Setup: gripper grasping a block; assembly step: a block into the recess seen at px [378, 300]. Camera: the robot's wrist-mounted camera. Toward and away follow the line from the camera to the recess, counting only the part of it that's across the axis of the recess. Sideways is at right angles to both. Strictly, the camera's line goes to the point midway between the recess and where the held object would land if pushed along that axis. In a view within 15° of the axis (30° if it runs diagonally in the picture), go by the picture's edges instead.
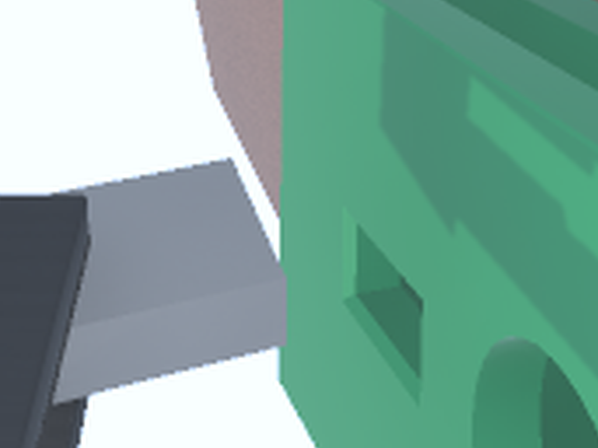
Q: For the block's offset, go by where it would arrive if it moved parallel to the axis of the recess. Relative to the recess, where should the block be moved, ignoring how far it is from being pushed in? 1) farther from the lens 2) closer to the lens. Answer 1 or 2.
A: 1
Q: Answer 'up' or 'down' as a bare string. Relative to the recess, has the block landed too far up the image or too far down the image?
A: up
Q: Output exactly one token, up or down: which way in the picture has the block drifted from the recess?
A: up
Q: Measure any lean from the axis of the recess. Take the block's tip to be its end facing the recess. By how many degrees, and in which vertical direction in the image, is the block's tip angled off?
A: 4° up
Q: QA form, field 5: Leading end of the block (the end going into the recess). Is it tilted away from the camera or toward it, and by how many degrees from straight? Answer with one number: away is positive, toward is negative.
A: -3°
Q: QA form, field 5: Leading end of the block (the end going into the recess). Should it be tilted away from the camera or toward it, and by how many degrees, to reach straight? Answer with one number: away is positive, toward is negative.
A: 3°
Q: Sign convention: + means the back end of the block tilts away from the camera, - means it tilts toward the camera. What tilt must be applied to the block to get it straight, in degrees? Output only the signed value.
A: -3
